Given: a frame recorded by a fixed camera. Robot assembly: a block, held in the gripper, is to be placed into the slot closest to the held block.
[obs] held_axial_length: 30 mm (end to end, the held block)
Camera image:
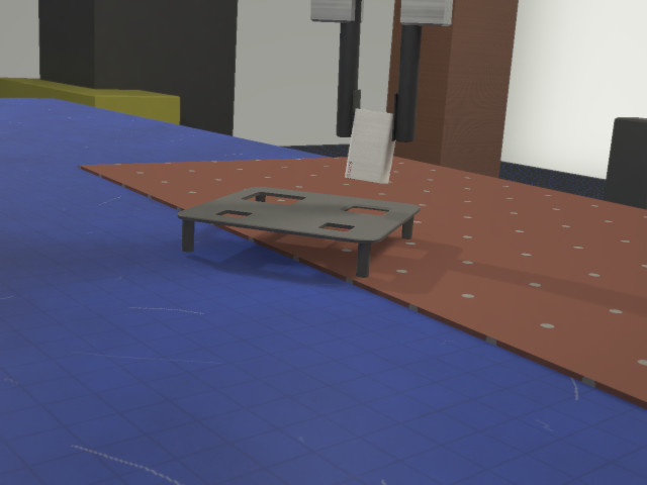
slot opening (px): (366, 209)
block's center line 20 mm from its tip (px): (374, 135)
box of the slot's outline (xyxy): [342, 204, 390, 214]
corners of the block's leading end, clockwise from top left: (343, 177), (353, 177), (389, 183), (381, 183)
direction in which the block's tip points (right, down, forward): [-0.15, 0.98, 0.12]
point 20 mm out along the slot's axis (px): (370, 164)
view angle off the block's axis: 88°
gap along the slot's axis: 12.9 mm
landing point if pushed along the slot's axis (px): (364, 209)
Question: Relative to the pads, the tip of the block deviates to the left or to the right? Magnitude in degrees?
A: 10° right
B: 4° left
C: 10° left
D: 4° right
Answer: B
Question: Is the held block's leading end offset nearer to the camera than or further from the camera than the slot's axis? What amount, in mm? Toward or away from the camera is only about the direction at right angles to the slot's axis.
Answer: Can't tell exactly from this view: probably between 7.0 mm nearer and 4.0 mm further. I'd look again from closer, or from another side.
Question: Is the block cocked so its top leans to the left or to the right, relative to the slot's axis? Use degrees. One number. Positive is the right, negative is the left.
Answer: 5
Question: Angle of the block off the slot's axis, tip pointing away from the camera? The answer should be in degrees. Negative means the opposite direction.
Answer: -7
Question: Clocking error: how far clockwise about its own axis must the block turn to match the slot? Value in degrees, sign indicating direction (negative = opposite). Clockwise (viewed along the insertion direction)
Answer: 1
